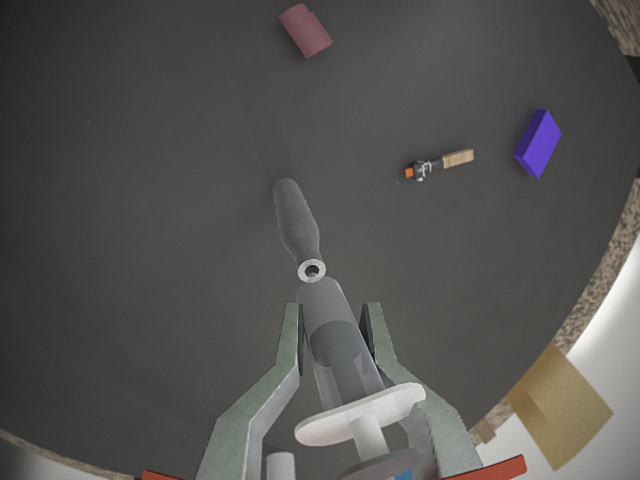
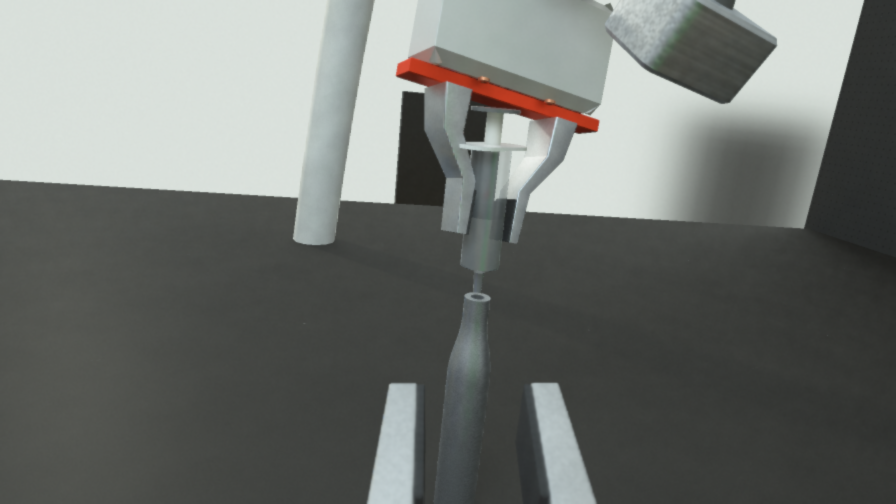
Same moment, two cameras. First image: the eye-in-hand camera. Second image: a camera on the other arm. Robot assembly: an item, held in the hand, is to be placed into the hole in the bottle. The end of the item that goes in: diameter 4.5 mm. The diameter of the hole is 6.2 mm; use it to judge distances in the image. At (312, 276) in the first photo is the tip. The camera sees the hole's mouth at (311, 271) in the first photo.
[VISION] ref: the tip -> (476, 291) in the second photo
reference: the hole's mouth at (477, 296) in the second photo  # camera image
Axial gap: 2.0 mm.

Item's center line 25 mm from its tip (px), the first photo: (326, 317)
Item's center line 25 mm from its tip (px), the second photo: (482, 238)
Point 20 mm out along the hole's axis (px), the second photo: (482, 254)
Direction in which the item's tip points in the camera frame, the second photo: [-0.09, 0.96, 0.26]
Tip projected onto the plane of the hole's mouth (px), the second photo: (476, 296)
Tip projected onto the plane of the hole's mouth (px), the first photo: (311, 273)

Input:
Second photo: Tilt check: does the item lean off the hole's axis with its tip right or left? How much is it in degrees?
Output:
Right, 0.5°

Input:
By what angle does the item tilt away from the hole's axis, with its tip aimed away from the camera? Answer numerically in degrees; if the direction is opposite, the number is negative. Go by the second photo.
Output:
-0.4
